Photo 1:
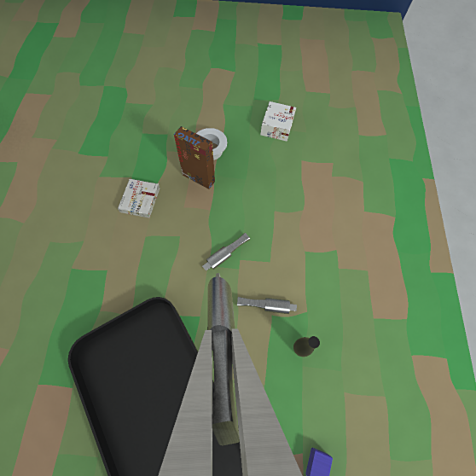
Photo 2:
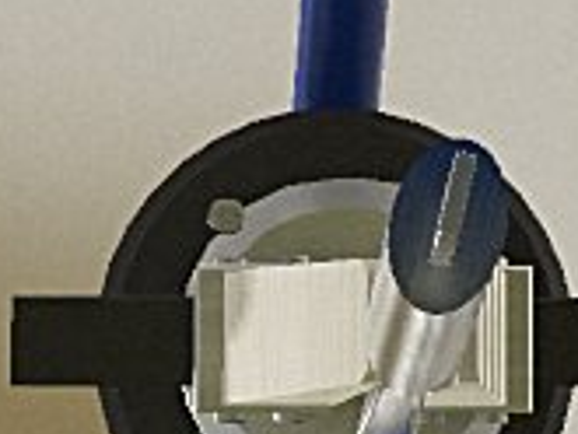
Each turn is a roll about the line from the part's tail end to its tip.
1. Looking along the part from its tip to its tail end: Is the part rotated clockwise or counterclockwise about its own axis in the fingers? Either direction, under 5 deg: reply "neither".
clockwise
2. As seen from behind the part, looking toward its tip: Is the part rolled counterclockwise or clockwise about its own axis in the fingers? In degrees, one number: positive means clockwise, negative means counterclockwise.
-13.9
